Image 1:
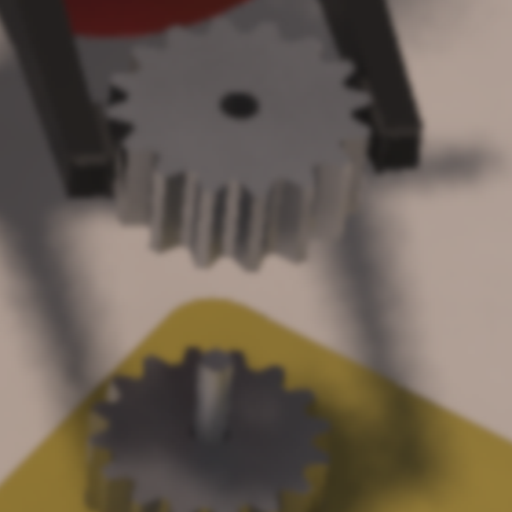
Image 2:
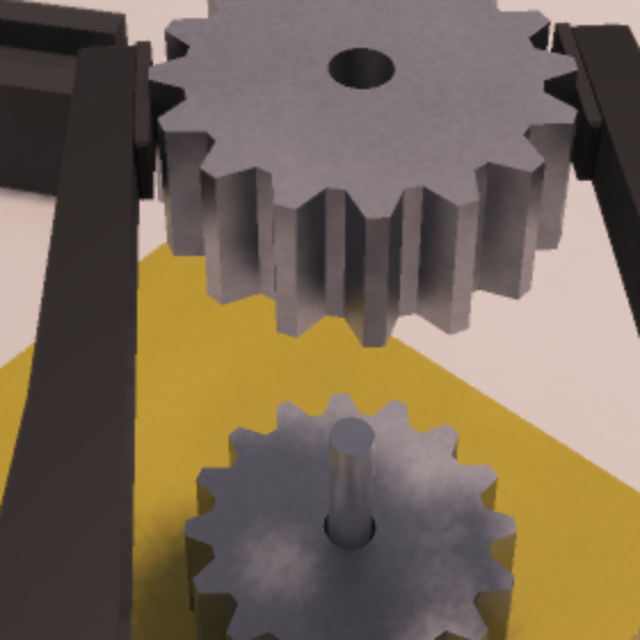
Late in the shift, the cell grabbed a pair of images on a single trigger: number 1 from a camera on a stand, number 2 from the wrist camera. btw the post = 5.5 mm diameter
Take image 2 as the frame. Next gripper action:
It's lined up and straight, so guide it straight on.

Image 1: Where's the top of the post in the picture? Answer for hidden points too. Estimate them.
(216, 360)

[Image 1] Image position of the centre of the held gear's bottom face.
(232, 182)

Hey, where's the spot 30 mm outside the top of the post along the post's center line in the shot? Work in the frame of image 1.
(228, 230)

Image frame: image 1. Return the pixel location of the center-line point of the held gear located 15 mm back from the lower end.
(239, 111)

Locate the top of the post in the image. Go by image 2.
(352, 435)

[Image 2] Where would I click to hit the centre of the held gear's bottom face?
(359, 191)

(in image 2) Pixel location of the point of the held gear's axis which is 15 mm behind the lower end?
(361, 78)

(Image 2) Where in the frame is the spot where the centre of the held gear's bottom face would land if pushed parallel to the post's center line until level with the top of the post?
(352, 438)

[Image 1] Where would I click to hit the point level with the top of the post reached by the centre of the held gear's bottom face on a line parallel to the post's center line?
(215, 358)

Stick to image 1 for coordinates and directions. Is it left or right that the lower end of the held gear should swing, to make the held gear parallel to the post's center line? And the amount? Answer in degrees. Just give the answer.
0°
